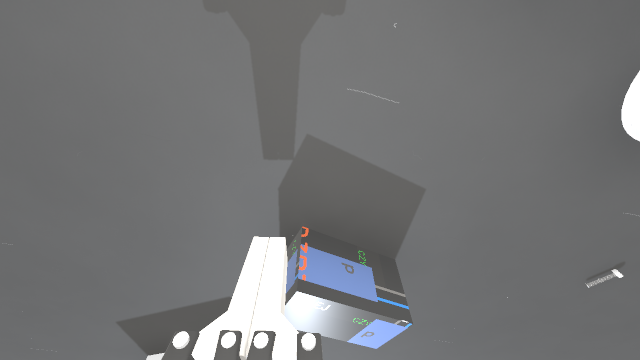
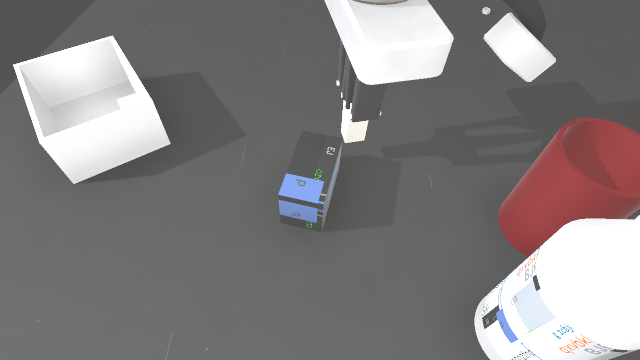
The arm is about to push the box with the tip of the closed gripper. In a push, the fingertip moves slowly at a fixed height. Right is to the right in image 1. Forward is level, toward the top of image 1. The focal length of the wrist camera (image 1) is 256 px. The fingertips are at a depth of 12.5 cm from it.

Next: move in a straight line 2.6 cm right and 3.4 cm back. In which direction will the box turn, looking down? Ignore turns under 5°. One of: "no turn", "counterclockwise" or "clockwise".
no turn

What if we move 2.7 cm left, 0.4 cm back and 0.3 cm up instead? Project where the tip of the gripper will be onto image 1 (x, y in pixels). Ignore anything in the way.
(215, 259)

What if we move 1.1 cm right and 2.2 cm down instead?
(297, 217)

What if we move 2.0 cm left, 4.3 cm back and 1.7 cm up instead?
(236, 327)

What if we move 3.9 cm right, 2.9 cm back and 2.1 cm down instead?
(344, 253)

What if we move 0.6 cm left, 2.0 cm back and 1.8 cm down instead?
(270, 246)
